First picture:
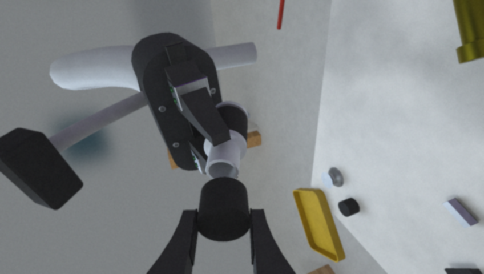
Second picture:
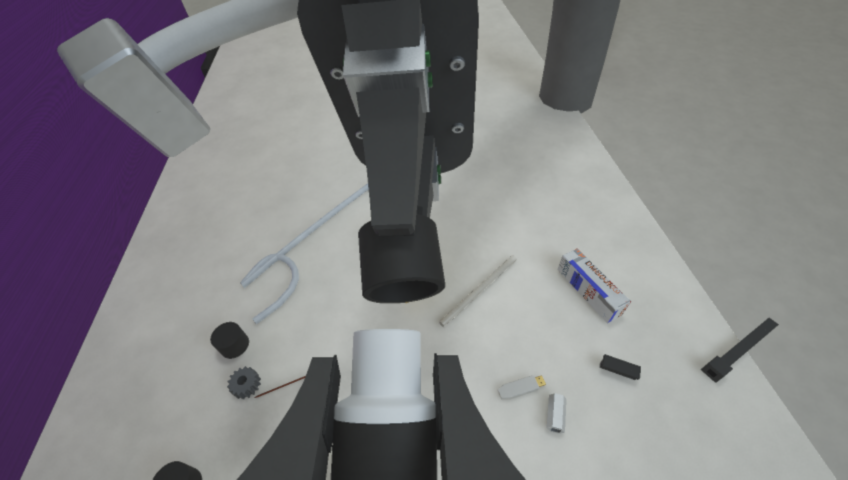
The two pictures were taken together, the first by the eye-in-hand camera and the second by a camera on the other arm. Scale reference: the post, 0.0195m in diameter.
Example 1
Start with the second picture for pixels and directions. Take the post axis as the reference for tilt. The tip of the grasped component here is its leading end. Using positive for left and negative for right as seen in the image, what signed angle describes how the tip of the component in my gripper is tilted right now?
-6.3°

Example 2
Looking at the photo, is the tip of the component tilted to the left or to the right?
To the right.

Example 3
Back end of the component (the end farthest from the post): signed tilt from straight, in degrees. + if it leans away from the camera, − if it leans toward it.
6.4°

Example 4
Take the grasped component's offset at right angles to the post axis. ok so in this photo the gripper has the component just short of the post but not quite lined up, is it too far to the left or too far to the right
too far to the right

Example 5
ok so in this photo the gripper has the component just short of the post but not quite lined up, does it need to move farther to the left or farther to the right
farther to the left

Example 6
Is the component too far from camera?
Yes

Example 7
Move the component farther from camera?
No

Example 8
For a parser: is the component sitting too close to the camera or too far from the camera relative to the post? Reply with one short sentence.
It is too far from the camera.
